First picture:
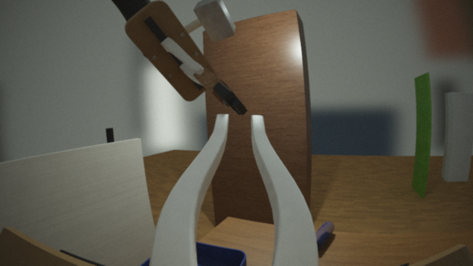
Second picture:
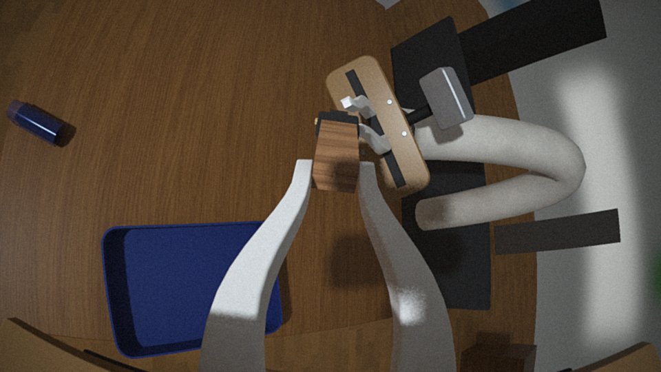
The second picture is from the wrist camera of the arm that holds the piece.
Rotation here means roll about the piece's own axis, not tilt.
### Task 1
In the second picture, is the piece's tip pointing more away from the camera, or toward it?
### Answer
away
